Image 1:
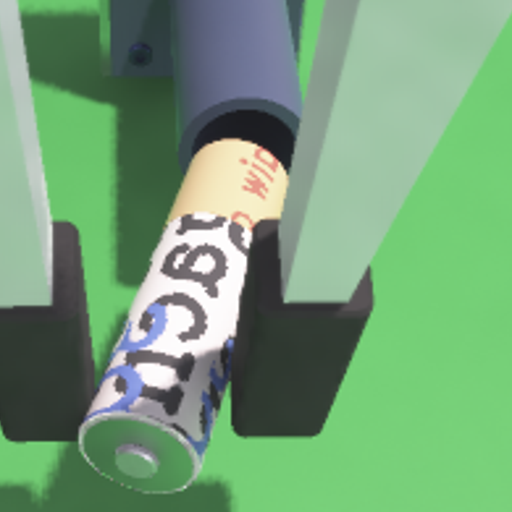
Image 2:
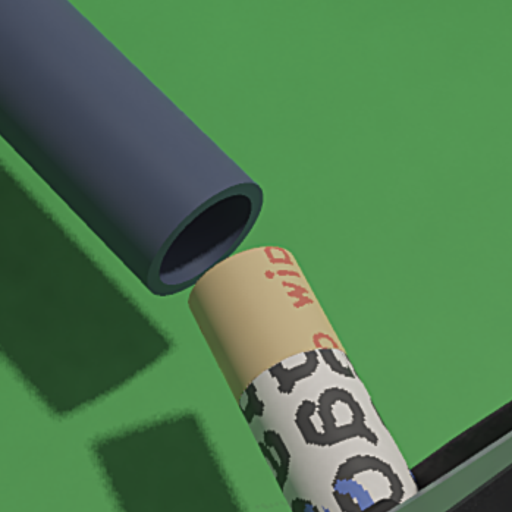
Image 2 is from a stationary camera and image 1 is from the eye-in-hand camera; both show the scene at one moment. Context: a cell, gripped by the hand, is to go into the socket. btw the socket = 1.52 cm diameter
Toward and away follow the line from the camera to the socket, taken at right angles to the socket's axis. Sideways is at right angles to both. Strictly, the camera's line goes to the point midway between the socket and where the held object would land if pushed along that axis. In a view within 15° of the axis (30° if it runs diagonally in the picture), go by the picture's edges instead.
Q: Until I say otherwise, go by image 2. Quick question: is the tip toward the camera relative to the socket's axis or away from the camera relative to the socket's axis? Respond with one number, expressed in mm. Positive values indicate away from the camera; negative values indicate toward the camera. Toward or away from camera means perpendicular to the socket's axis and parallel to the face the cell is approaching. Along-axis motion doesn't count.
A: -1.9
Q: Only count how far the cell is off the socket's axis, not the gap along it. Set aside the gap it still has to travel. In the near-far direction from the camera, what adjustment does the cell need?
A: Move it farther from the camera.
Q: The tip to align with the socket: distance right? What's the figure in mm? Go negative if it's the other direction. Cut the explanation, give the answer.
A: 0.5
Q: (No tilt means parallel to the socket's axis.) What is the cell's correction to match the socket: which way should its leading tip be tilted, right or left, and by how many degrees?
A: Left, 15 degrees
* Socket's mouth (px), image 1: (243, 152)
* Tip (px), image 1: (239, 180)
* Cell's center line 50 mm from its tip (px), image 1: (137, 456)
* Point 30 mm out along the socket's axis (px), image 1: (260, 301)
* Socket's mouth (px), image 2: (205, 240)
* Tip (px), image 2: (240, 280)
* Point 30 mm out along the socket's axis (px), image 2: (369, 404)
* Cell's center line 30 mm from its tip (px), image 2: (345, 481)
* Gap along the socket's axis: 7.9 mm
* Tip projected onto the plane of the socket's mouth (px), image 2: (198, 239)
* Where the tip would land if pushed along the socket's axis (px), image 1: (235, 144)
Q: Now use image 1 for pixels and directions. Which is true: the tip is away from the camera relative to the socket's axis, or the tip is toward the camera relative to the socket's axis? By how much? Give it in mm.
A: Toward, 1.6 mm
